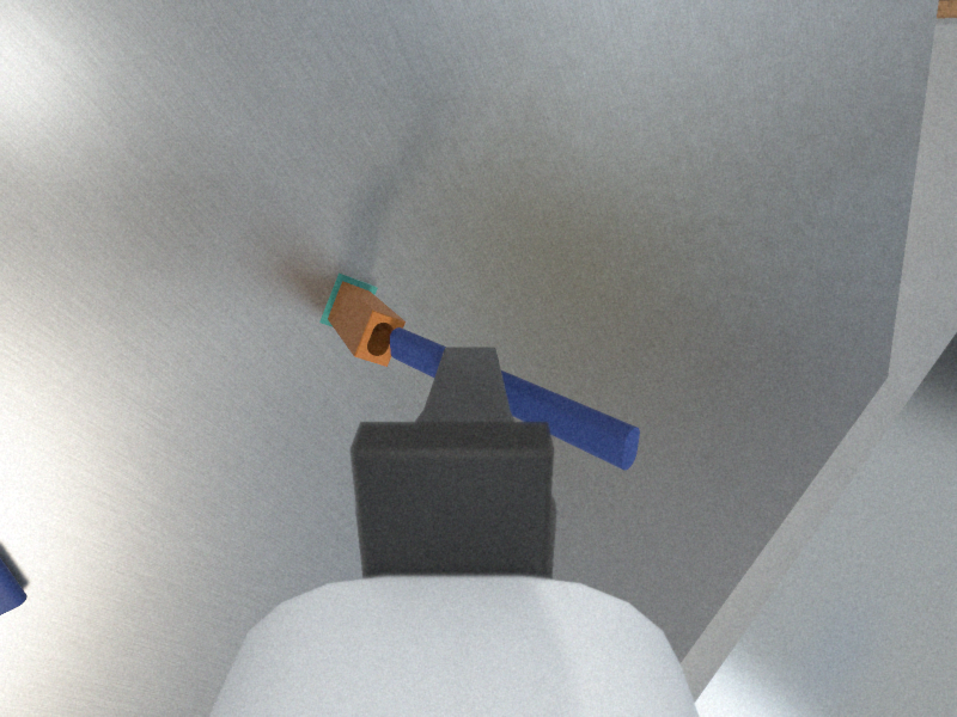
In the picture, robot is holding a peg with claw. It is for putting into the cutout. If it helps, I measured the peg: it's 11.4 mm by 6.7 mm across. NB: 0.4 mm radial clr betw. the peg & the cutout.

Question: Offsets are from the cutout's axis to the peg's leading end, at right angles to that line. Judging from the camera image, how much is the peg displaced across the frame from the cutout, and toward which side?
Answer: 5.4 mm toward the right
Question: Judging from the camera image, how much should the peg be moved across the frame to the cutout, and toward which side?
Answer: 5.4 mm toward the left
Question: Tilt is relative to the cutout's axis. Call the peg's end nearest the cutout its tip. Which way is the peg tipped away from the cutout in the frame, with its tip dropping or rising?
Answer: rising
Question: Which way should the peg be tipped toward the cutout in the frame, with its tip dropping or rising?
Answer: dropping
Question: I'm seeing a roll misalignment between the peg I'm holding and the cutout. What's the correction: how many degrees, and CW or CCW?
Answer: 27° CW
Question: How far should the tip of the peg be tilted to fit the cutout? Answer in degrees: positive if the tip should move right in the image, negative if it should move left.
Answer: +21°
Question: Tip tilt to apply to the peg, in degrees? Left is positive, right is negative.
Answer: -21°
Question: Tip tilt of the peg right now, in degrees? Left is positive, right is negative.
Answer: +21°
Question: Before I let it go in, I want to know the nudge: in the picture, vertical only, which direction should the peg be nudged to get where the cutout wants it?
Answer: Up
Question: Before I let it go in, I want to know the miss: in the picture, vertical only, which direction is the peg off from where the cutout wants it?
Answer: Down
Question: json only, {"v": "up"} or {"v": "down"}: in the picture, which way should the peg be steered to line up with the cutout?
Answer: {"v": "up"}
